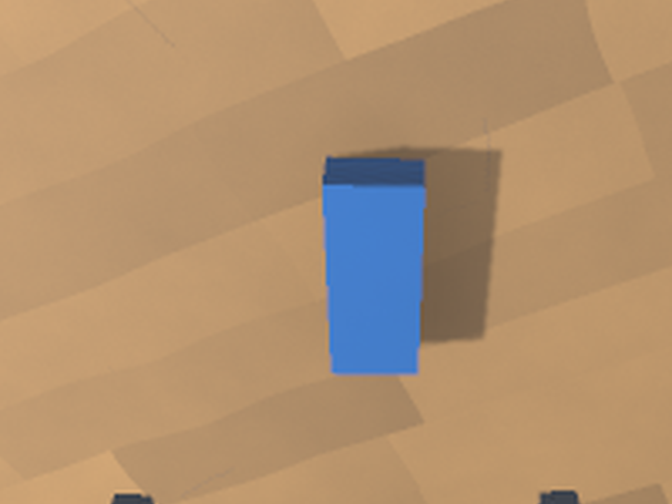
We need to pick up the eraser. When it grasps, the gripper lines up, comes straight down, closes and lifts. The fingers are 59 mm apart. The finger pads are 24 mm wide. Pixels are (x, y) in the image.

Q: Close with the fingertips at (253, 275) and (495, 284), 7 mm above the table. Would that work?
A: Yes
